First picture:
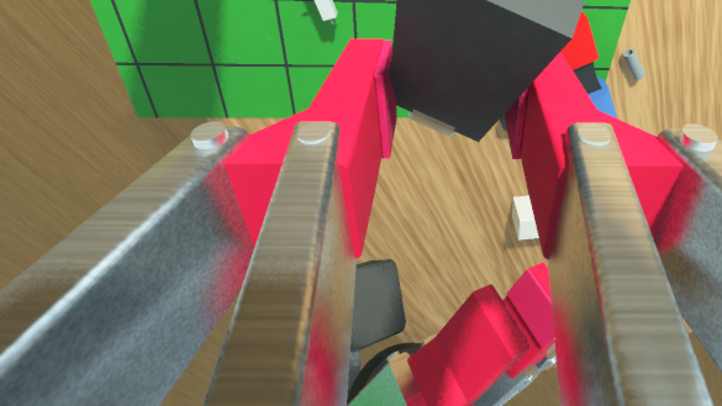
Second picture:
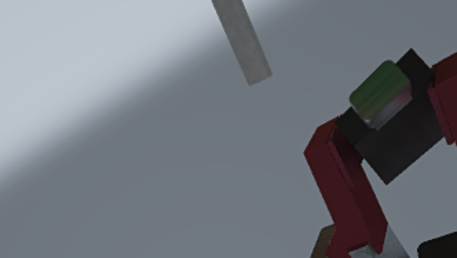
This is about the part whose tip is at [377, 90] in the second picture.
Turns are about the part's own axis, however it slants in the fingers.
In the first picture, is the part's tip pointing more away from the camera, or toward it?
Away

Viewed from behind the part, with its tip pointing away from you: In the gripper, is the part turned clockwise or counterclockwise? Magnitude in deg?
Clockwise, 22 degrees

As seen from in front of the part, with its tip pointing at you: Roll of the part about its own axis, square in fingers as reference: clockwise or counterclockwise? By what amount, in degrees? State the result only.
Counterclockwise, 22 degrees

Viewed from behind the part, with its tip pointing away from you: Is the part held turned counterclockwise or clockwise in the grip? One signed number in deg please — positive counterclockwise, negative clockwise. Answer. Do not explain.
-22

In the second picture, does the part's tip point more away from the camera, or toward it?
Toward
